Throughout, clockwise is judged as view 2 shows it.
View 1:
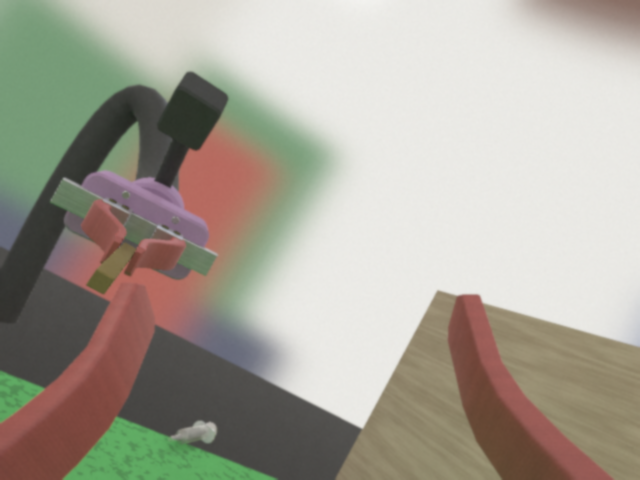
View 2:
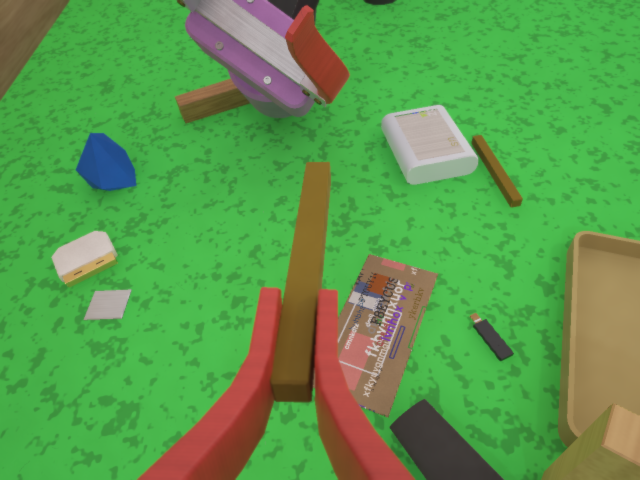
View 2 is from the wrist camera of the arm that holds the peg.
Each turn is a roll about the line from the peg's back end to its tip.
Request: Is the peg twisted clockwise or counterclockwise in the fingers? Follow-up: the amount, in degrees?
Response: 5° counterclockwise
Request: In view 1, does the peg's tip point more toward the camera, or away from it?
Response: toward
